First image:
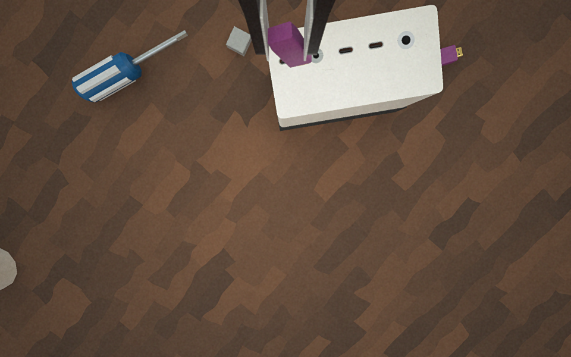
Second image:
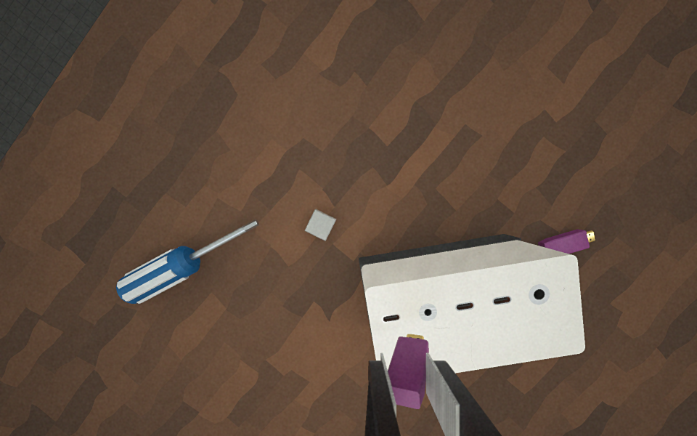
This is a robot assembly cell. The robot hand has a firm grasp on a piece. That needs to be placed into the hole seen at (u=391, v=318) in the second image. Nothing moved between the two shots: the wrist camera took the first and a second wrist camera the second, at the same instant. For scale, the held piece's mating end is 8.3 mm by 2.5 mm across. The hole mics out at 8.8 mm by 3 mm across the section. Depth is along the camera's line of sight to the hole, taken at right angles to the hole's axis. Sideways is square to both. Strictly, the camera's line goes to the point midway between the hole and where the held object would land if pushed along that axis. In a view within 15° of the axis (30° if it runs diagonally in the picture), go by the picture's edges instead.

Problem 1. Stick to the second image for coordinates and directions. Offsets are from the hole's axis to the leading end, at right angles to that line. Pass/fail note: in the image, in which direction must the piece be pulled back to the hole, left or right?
Left
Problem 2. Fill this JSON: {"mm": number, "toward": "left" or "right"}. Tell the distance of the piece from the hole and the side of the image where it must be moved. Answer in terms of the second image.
{"mm": 7.7, "toward": "left"}
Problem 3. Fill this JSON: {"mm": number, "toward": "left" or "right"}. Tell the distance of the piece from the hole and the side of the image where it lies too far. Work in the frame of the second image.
{"mm": 7.7, "toward": "right"}
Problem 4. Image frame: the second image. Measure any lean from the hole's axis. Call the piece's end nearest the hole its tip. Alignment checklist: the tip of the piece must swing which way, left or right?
left
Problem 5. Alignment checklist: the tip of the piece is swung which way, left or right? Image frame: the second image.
right
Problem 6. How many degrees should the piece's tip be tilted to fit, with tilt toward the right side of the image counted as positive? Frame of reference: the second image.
-20.7°
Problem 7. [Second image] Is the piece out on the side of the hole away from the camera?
Yes
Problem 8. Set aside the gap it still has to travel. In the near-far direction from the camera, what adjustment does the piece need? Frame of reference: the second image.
Move it nearer the camera.
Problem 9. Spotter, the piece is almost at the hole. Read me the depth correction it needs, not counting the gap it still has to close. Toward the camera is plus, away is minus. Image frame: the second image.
+8.6 mm
